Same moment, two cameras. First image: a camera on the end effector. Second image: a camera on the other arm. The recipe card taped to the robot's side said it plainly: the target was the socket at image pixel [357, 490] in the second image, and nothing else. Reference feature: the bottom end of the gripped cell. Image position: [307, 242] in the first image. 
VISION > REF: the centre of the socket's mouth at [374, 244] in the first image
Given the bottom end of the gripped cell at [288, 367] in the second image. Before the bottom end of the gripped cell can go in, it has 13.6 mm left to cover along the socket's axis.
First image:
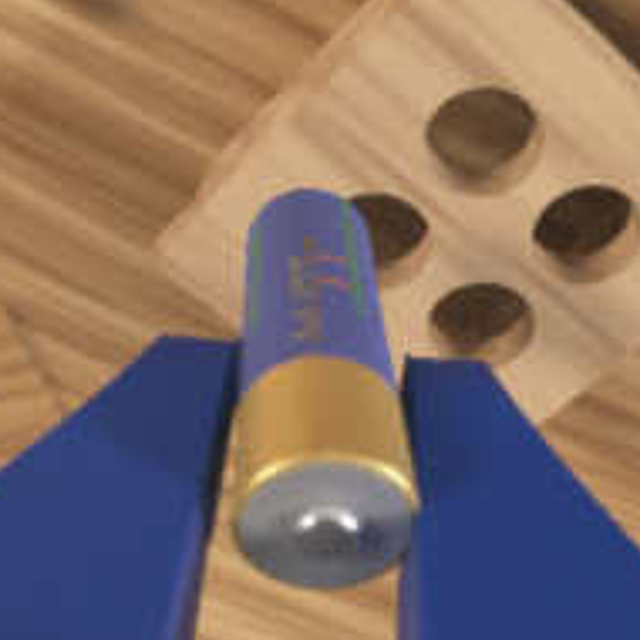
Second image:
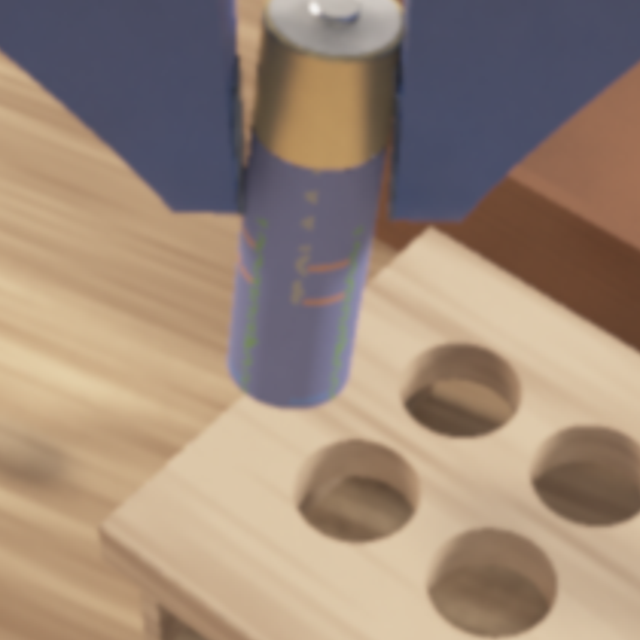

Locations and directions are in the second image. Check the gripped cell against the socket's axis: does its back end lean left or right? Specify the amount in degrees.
right, 5 degrees
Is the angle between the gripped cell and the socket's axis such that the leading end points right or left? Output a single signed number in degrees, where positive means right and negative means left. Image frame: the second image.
-5
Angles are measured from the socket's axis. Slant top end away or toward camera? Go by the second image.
toward
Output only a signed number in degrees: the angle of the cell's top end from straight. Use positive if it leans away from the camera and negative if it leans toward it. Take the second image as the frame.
5
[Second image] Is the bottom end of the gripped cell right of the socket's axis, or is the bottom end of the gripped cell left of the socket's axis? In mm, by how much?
left, 8.2 mm
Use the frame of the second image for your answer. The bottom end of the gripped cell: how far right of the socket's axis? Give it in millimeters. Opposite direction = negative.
-8.2
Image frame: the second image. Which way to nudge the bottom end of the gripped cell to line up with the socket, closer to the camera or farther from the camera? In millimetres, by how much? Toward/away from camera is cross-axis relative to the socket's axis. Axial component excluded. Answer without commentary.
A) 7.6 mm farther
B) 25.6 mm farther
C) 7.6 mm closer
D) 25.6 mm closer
C
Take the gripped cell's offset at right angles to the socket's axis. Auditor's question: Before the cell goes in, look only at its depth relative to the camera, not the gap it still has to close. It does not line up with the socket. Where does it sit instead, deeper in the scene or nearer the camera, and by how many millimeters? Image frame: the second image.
Deeper in the scene, 7.6 mm
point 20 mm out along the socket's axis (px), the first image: [372, 331]
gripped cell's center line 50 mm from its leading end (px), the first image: [326, 529]
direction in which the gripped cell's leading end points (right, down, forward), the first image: [-0.02, -0.28, 0.96]
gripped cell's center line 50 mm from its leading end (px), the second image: [335, 14]
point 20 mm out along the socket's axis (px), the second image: [360, 385]
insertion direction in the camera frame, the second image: [-0.01, 0.61, 0.79]
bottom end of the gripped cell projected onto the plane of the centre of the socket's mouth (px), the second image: [289, 438]
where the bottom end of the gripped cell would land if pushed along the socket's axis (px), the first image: [315, 189]
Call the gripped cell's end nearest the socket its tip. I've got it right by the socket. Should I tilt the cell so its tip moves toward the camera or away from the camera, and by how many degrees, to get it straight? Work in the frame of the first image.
Tip toward the camera, 5°
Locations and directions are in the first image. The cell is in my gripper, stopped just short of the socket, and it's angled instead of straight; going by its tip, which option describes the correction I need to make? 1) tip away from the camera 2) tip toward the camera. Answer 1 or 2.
2
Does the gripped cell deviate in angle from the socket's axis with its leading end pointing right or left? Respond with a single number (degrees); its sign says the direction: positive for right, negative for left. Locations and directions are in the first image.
-5
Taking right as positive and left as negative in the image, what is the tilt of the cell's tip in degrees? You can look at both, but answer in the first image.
-5°
